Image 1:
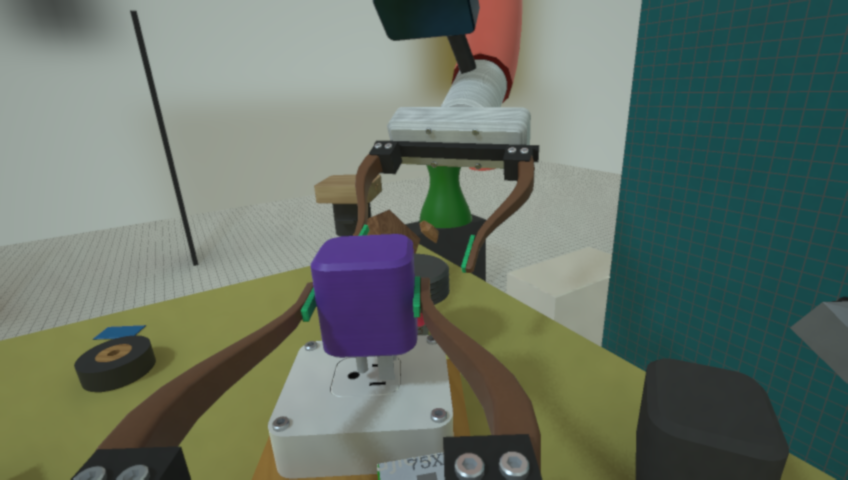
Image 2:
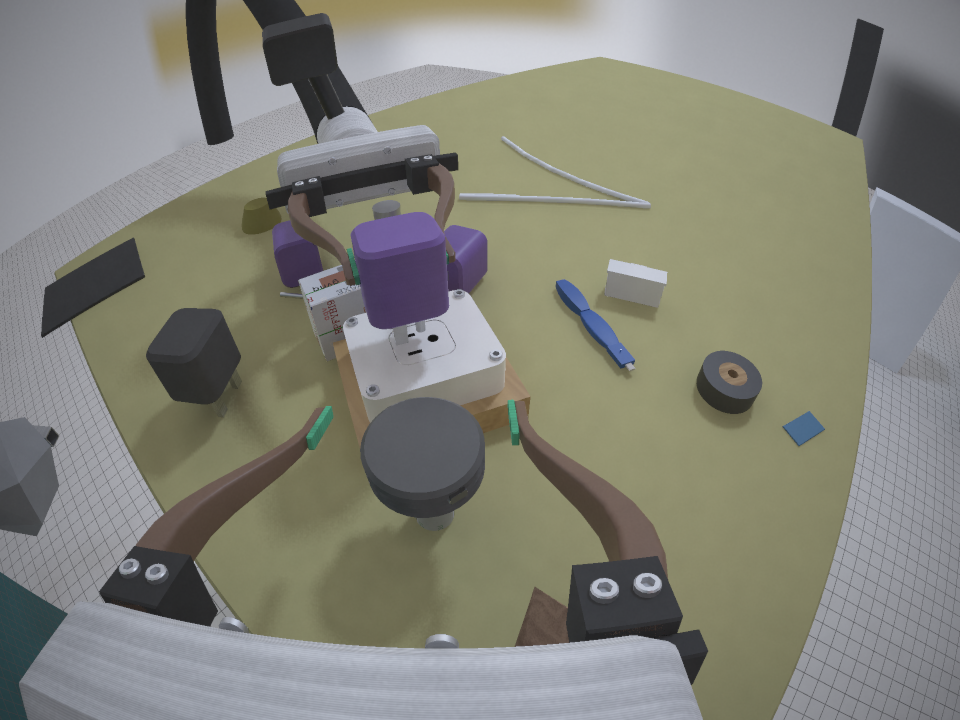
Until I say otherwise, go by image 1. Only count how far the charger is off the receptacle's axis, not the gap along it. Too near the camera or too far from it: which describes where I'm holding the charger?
Too near the camera.
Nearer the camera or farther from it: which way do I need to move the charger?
Farther from it.
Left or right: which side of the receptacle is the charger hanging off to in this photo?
right
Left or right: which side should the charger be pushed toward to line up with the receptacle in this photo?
left
